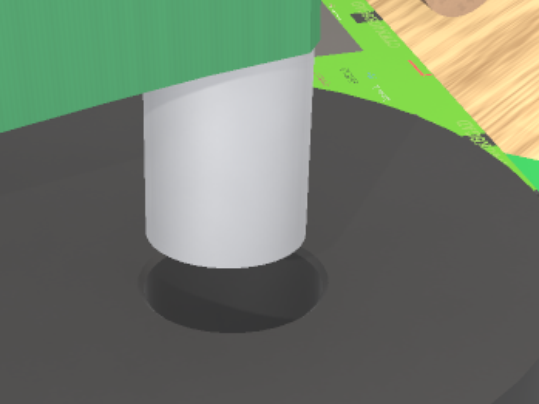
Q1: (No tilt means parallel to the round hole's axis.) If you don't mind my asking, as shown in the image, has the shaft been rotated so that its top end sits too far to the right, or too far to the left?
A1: Its top end sits 2° too far to the right.
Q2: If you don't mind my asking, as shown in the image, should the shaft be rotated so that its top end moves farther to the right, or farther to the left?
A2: Its top end should move 2° farther to the left.
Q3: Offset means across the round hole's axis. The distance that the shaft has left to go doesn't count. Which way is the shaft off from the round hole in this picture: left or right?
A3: left
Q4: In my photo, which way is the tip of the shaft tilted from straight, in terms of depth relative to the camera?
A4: Toward the camera
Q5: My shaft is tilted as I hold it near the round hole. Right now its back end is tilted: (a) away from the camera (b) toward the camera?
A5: a
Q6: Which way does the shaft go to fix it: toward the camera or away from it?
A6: Away from the camera, 0.6 mm.
